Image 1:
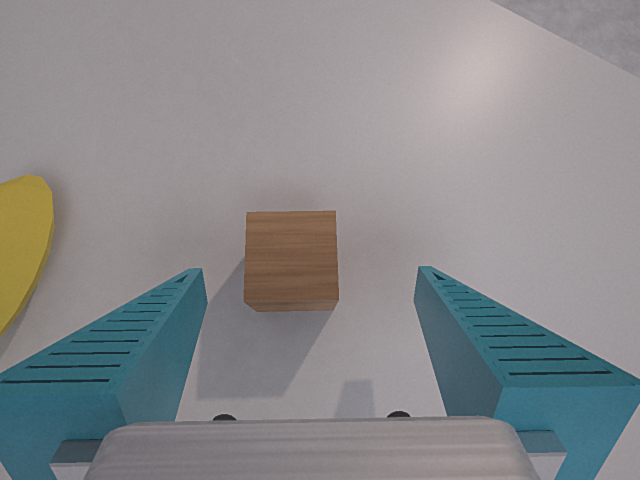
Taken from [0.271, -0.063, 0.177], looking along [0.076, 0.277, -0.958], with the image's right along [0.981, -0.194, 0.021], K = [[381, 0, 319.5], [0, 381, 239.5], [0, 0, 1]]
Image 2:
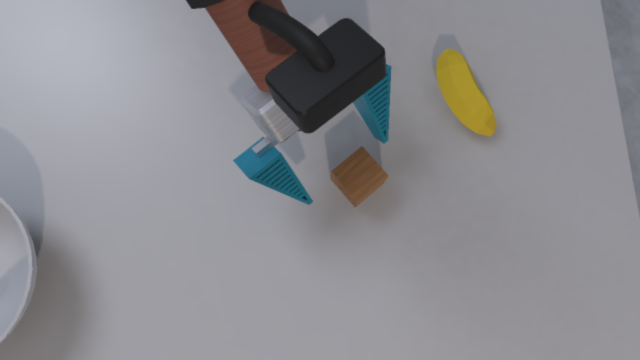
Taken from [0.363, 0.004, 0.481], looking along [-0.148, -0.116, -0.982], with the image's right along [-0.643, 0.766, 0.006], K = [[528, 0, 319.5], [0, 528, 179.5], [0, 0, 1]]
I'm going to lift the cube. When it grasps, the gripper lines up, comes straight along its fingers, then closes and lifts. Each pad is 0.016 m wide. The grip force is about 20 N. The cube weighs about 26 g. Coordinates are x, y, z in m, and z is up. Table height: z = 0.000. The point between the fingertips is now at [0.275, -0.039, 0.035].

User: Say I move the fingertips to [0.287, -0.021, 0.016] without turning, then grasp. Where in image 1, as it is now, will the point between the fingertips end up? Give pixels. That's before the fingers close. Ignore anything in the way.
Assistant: [329, 247]

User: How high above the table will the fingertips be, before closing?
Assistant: 0.016 m

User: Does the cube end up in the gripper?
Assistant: Yes.

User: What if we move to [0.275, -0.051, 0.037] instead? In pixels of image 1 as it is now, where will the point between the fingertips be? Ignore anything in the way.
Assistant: [317, 316]
